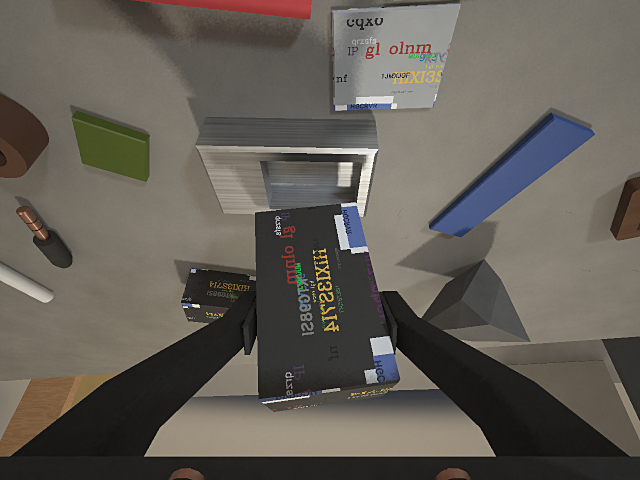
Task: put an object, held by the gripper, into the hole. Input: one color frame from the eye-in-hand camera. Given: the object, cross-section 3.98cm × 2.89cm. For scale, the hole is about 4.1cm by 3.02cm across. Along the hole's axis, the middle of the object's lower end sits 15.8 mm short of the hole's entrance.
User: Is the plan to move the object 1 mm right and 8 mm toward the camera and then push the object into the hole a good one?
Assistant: Not yet. Tilt the object's tail end 9° left, pivoting on its tip. Then make that move, and slide it straight in.
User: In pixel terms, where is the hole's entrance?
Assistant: (311, 188)
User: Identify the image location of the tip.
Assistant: (307, 227)
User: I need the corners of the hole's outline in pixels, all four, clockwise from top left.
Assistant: (259, 160), (362, 162), (355, 211), (269, 209)
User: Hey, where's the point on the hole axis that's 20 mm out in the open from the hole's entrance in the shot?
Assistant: (309, 224)
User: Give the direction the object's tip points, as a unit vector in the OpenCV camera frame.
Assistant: [-0.13, -0.83, 0.55]
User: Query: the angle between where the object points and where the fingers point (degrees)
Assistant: 43
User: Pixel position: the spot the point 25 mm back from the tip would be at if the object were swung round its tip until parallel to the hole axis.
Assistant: (303, 279)
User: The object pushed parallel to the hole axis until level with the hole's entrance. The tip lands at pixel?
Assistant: (308, 199)
